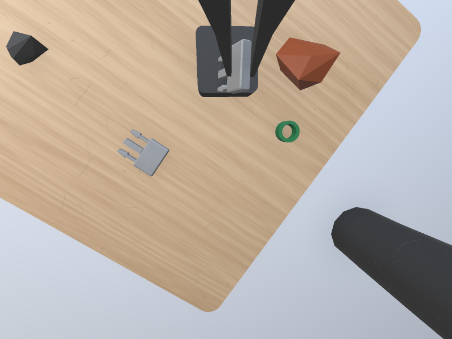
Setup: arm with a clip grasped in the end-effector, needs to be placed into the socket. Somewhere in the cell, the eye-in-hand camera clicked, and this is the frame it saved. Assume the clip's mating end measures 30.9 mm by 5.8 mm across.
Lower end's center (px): [220, 75]
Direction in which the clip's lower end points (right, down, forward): [-0.44, -0.18, 0.88]
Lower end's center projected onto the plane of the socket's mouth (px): [219, 78]
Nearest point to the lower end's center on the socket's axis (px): [226, 60]
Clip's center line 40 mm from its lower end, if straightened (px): [224, 62]
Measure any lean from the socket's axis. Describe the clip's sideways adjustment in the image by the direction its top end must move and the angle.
Left, 21°
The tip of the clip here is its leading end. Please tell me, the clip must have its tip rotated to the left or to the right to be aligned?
To the right.
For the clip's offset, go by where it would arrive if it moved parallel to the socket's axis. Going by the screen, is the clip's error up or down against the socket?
The error is down on the screen.
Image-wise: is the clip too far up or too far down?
Too far down
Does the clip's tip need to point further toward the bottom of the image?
Yes
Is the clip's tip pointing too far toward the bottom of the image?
No
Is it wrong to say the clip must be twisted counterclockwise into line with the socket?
No
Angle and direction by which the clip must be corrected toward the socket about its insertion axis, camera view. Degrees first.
3° counterclockwise
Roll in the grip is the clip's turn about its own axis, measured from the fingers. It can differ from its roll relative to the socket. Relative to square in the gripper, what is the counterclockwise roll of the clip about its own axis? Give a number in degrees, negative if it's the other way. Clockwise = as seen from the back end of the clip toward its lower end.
-1
